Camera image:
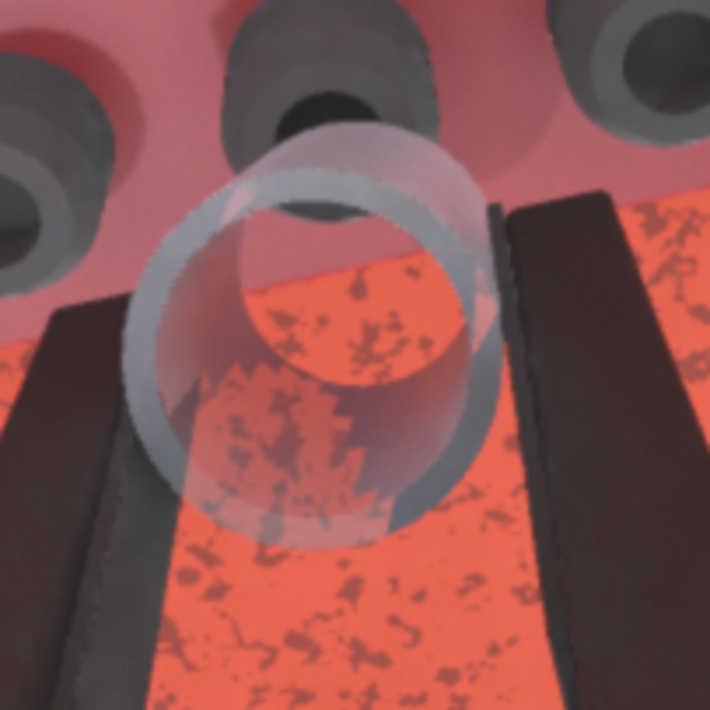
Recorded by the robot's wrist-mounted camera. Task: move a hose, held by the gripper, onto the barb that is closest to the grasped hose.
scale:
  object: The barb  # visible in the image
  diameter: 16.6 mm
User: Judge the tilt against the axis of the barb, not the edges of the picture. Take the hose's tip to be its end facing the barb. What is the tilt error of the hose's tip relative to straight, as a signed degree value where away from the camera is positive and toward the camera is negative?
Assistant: +21°
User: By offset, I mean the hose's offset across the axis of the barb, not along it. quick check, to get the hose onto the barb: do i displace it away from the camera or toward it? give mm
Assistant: toward the camera, 6 mm
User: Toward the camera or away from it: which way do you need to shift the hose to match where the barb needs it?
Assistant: Toward
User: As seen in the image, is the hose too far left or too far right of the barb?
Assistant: Too far right
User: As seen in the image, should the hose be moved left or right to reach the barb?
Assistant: Left
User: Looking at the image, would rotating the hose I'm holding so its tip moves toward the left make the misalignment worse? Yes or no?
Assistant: No
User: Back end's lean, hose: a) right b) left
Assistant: b
